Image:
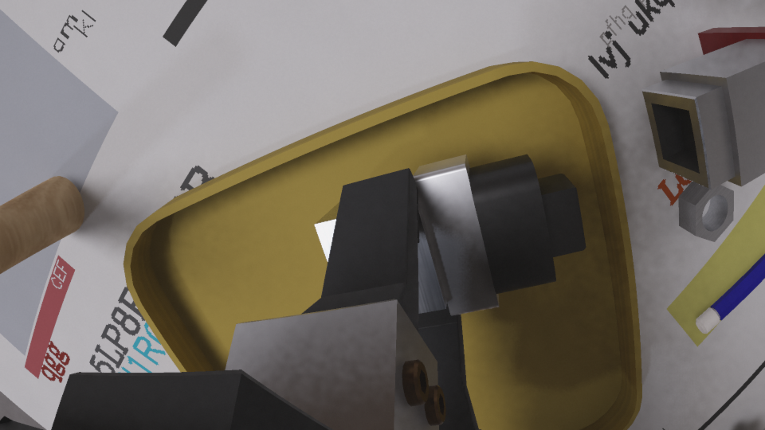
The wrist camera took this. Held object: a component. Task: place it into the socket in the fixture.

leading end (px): (575, 209)
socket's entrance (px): (675, 136)
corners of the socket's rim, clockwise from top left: (651, 103), (688, 110), (699, 173), (663, 159)
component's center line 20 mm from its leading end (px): (488, 229)
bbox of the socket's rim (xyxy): [651, 103, 699, 173]
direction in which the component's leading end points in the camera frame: [0.93, -0.22, -0.29]
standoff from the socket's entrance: 30.2 mm
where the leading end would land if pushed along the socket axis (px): (678, 161)
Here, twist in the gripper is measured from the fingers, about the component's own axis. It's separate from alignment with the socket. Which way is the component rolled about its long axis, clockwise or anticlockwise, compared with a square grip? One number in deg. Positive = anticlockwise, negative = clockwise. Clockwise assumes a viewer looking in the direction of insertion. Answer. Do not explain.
+30
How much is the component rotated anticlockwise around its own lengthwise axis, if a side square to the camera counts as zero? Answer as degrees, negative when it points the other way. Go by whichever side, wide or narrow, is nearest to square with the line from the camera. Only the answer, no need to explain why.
-19
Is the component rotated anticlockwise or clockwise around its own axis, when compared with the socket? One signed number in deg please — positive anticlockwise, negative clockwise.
+6
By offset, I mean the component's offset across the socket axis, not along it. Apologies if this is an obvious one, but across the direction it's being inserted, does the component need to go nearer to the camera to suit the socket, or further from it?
nearer
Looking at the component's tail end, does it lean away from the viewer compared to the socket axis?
yes
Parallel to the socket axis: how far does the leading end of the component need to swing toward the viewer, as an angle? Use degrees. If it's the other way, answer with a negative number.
-9
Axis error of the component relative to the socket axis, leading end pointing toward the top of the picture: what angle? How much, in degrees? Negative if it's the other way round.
-10
